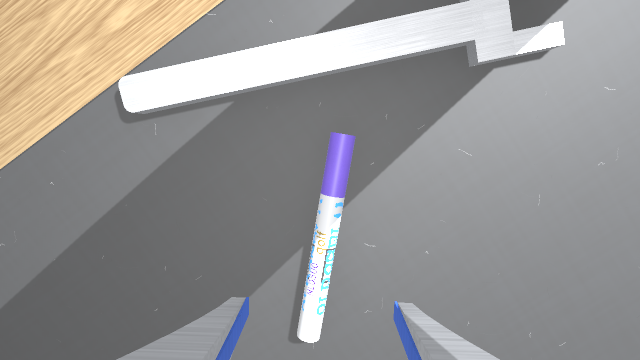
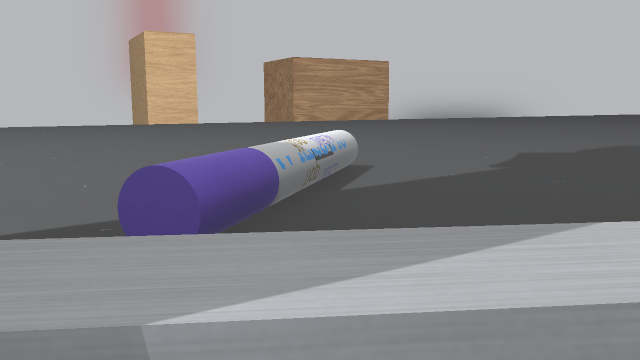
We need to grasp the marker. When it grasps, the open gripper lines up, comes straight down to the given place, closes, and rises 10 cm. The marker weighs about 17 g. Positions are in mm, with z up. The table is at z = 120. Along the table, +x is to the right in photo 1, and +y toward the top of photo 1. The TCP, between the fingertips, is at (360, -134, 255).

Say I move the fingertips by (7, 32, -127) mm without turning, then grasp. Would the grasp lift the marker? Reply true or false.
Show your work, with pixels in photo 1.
Open fingertips: (301, 164) and (367, 166)
Their height above the table: 8 mm
Way in: clear.
The fingers overlap it by 8 mm from their tips.
Width at the pads: 16 mm
Once gripped, the pads press on it about 10° from head-on.
Weight: about 17 g
Center of mass: (325, 238), 49 mm horizontally from the middle of where it's gripped
The pads can hold that.
Answer: true
